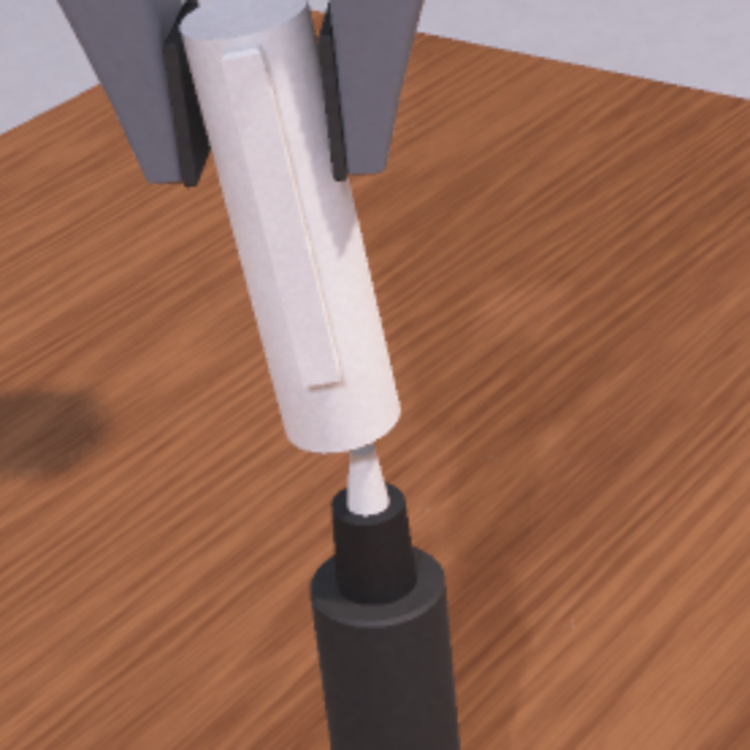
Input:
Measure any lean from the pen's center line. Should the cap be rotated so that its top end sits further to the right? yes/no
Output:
yes
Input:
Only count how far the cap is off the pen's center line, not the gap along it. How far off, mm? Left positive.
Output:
2.0 mm
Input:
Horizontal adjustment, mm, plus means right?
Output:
2.0 mm
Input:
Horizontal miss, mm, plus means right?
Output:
-2.0 mm
